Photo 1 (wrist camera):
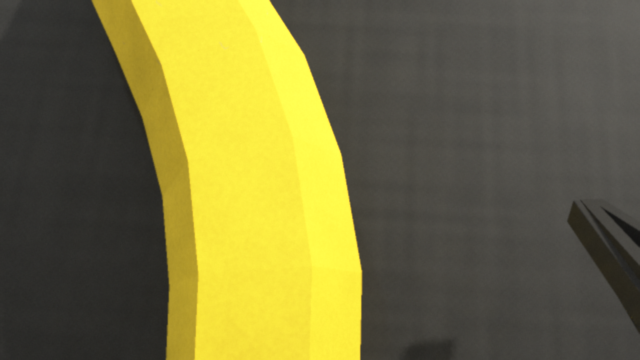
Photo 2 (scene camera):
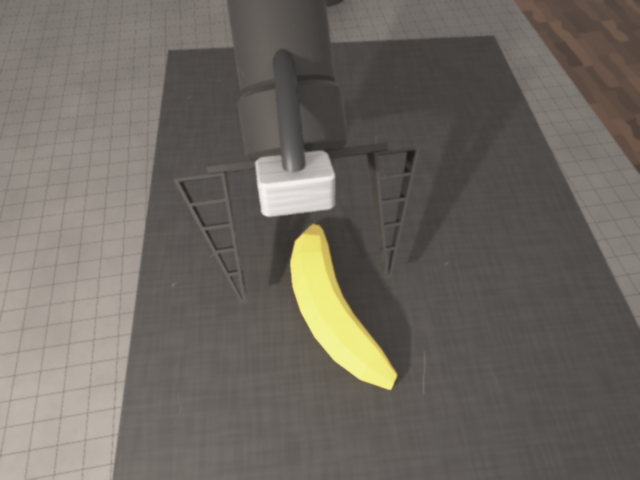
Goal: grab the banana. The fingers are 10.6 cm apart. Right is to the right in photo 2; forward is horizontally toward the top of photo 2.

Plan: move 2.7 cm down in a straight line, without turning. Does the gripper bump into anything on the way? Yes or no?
Yes
